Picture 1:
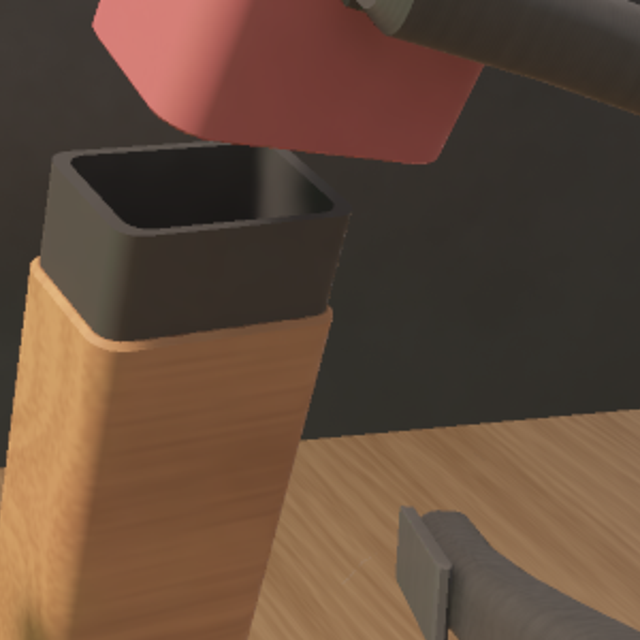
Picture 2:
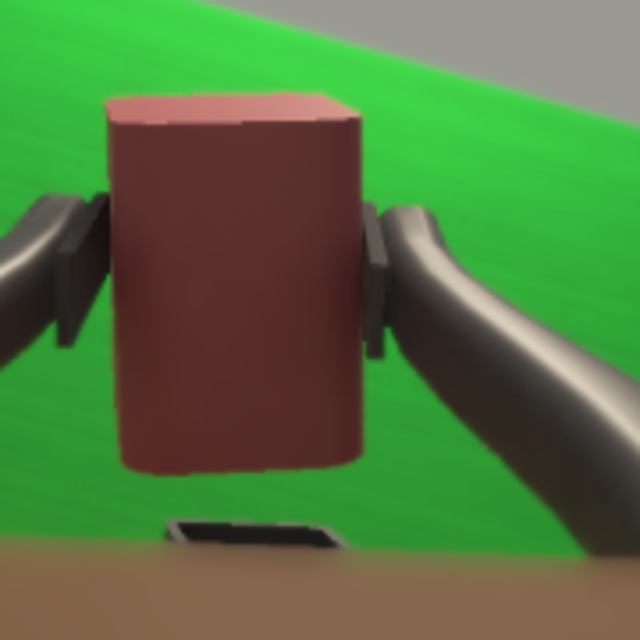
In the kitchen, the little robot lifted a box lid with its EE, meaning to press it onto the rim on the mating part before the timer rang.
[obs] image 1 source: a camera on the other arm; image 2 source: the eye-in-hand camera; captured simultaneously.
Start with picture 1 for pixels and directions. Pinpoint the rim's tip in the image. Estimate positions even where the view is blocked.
[203, 183]
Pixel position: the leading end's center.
[268, 91]
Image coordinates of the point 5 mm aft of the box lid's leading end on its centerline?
[288, 43]
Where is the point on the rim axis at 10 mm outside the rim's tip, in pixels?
[221, 89]
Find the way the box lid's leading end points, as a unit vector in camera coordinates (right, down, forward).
[-0.34, 0.73, 0.59]
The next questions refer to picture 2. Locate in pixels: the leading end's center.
[231, 425]
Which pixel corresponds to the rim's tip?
[266, 545]
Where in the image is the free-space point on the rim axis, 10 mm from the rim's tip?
[273, 442]
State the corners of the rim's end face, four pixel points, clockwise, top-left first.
[162, 518], [326, 524], [385, 577], [194, 570]
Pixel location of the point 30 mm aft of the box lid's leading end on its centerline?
[225, 113]
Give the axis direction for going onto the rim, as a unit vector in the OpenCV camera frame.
[-0.07, 1.00, -0.02]
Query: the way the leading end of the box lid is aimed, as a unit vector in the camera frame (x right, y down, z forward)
[0.01, 0.99, 0.14]
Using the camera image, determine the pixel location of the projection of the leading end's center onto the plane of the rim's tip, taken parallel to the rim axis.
[223, 548]
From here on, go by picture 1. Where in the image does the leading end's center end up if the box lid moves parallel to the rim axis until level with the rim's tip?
[244, 203]
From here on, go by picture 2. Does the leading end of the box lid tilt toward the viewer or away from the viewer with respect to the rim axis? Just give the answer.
away
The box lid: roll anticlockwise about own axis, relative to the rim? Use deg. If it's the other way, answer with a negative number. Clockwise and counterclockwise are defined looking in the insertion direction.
-3
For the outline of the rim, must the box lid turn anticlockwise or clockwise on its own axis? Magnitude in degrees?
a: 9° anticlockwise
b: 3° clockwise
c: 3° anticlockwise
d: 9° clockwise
c
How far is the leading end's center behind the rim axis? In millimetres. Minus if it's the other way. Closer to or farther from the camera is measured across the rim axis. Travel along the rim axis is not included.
-2.9
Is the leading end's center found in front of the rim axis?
yes
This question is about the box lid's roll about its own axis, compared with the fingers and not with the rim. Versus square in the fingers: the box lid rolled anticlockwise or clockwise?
anticlockwise
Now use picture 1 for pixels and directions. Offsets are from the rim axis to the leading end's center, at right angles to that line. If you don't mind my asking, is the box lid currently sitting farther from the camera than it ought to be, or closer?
closer
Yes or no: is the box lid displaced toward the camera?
Yes
